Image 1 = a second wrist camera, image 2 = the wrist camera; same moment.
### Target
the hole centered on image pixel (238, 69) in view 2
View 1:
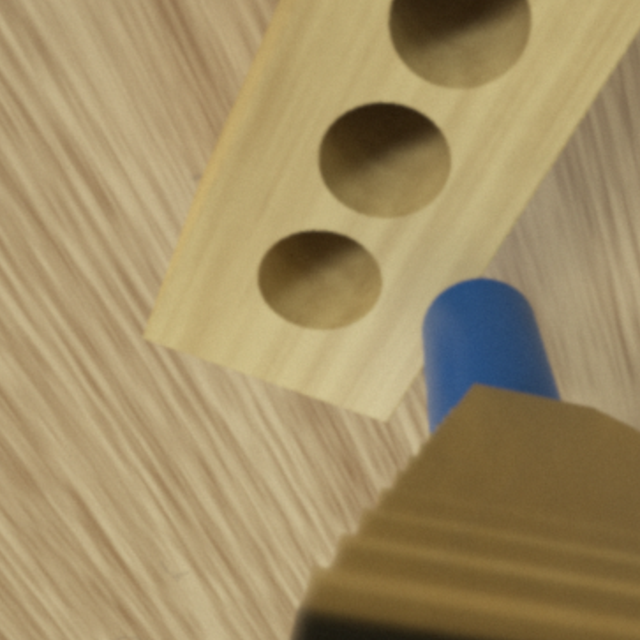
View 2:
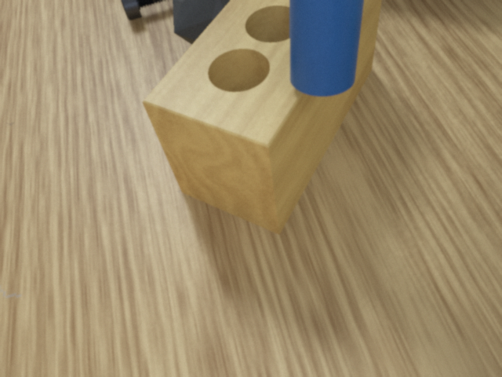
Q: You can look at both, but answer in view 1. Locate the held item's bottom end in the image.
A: (479, 329)

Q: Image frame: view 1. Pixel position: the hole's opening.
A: (320, 281)

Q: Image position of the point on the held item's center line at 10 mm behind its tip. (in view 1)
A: (486, 368)

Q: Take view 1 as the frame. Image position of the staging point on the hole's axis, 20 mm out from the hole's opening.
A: (303, 394)

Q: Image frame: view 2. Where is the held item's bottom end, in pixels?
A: (322, 79)

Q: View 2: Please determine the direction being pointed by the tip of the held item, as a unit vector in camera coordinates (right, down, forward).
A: [0.07, 0.70, 0.71]

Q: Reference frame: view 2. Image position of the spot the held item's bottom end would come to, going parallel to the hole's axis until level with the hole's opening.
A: (321, 84)

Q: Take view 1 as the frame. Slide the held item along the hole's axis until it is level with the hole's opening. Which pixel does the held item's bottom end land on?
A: (478, 322)

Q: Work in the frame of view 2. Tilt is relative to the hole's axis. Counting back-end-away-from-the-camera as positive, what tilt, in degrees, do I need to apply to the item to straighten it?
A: -11.1 degrees

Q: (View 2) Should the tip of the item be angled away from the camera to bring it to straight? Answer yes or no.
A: yes

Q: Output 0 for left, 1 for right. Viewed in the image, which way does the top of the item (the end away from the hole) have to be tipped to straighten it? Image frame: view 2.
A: 0

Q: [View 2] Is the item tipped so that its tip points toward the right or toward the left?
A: Its tip points toward the left.

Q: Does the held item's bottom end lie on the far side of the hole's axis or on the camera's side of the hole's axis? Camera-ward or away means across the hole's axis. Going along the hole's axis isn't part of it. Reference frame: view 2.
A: camera's side

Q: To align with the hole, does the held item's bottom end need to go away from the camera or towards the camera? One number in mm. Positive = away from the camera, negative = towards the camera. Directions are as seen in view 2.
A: +7.5

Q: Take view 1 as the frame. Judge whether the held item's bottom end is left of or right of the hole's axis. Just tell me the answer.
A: right
